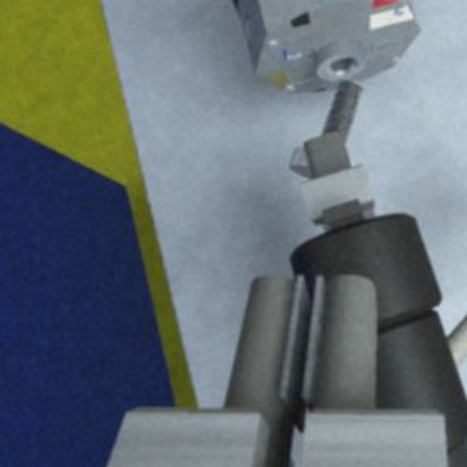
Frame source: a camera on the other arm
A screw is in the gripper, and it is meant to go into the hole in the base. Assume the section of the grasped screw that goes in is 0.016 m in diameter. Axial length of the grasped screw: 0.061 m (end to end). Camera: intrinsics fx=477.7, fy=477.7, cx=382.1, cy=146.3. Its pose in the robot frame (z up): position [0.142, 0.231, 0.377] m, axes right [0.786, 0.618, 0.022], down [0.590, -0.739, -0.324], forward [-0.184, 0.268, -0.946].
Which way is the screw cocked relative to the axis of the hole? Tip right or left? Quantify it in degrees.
33° right
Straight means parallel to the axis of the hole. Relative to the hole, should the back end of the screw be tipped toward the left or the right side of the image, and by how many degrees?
Toward the right side, 33 degrees
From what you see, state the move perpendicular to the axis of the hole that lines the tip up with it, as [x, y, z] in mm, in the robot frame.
[-0.6, -0.8, -10.0]
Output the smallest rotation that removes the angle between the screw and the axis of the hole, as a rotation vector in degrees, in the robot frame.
[-1, -1, 33]
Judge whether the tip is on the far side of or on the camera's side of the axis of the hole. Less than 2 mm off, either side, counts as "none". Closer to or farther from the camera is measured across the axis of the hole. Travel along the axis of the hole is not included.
camera's side
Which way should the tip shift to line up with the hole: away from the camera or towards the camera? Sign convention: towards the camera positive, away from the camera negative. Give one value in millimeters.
-9.9
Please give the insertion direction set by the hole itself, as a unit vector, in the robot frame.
[-0.82, 0.57, 0.00]
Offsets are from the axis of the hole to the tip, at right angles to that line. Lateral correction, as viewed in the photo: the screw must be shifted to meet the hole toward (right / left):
Left
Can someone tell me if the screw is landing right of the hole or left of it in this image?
It's landing right of it.
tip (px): [351, 84]
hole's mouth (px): [342, 66]
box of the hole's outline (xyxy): [330, 59, 355, 73]
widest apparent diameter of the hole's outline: 26 px
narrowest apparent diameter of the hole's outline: 13 px
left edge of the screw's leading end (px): [340, 82]
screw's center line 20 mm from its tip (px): [342, 113]
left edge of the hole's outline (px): [330, 70]
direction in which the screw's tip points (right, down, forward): [0.28, -0.91, 0.30]
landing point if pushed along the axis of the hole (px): [343, 58]
